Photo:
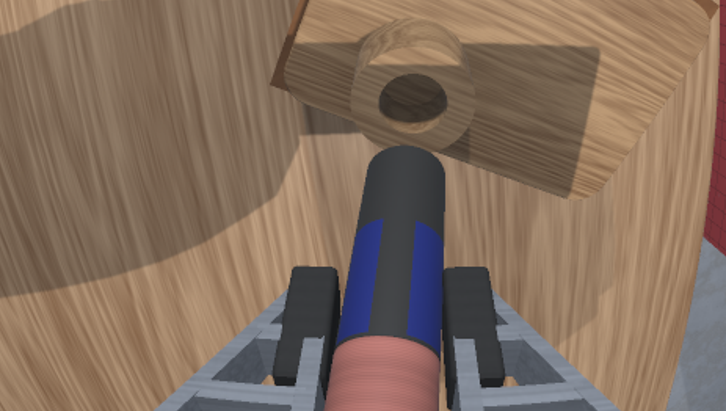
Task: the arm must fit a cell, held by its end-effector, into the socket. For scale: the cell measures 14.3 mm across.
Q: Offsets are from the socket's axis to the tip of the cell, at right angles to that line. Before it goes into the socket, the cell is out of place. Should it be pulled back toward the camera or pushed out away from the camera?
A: Pushed out

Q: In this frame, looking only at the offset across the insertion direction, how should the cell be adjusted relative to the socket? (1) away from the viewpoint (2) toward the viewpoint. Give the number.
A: 1

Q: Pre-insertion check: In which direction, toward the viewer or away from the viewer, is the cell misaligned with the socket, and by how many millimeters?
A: Toward the viewer, 6 mm

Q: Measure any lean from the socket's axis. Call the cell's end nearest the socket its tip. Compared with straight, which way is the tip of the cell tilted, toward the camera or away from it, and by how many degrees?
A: Toward the camera, 3°

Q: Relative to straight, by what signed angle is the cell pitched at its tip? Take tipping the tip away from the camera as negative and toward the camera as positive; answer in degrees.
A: +3°

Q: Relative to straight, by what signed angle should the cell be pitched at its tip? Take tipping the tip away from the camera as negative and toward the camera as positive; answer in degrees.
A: -3°

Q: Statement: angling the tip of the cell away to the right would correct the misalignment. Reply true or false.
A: false

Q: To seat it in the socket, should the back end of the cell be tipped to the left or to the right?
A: right

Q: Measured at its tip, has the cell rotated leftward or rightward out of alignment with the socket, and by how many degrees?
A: Rightward, 4°

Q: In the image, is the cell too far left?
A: Yes

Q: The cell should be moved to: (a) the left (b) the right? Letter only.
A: b

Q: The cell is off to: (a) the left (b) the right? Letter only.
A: a
